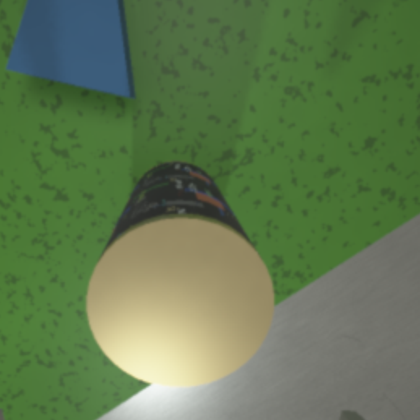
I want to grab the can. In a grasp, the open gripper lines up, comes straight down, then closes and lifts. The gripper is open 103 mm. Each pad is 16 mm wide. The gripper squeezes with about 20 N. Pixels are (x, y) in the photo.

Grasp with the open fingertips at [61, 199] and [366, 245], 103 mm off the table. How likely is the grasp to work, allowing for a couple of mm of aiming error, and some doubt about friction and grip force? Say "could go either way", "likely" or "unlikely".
could go either way
